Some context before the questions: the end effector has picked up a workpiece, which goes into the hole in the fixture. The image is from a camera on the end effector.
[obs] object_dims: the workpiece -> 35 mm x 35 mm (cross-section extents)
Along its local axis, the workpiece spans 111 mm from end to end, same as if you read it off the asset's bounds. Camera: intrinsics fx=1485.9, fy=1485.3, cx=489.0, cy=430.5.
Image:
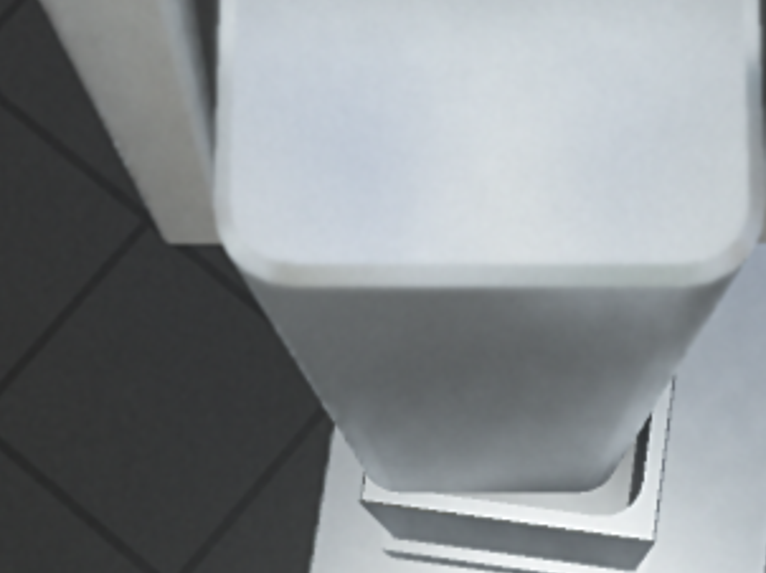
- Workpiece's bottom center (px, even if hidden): (489, 367)
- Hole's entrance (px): (526, 377)
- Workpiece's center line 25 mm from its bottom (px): (489, 325)
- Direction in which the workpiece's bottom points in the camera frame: [0.00, 0.16, 0.99]
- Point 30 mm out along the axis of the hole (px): (523, 324)

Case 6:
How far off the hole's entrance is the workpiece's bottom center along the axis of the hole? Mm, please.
Unclear from nearly end-on: about 0 to 12 mm. A look from the side would settle it.
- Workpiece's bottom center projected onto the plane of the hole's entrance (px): (489, 369)

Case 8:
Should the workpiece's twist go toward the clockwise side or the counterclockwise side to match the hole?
clockwise

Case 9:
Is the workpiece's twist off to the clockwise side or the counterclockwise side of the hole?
counterclockwise

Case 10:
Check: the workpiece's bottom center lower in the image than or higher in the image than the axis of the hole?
Higher

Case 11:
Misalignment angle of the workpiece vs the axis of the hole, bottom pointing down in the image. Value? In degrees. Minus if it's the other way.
-1

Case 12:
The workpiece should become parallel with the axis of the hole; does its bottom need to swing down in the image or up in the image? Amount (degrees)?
1° down

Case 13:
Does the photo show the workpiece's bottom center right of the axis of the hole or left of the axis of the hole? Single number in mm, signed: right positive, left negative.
-5.1
